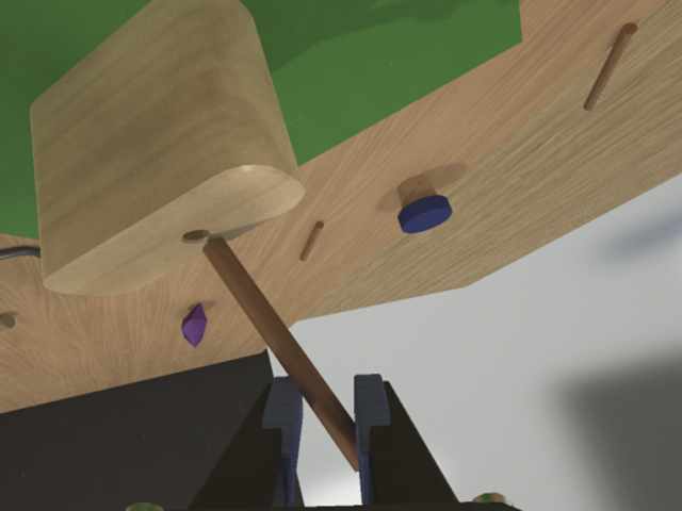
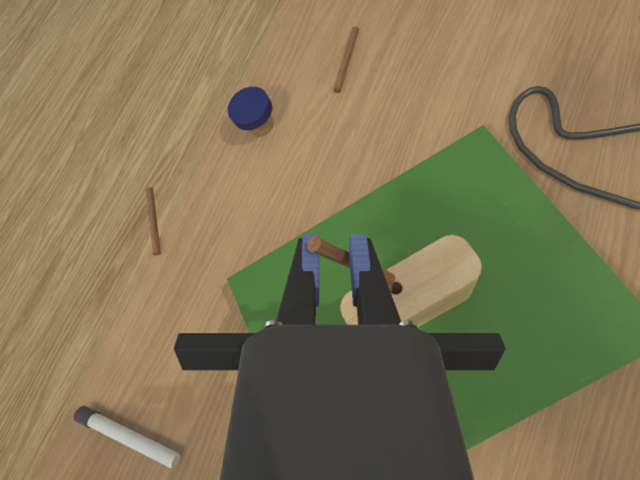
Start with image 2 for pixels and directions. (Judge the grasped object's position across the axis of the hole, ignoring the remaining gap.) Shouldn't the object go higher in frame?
No

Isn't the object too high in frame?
Yes

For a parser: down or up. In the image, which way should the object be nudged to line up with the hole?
down

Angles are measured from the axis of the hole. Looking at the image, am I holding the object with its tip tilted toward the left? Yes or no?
No

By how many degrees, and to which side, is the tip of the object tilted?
20° to the right

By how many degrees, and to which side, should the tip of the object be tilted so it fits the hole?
20° to the left

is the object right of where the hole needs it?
no
